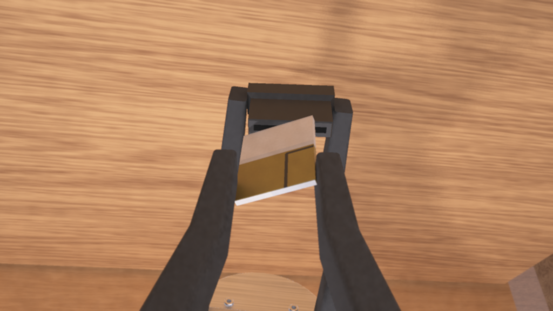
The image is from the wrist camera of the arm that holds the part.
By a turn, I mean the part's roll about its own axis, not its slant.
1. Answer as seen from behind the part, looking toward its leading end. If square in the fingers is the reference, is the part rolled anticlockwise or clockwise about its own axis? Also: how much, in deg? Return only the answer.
anticlockwise, 22°
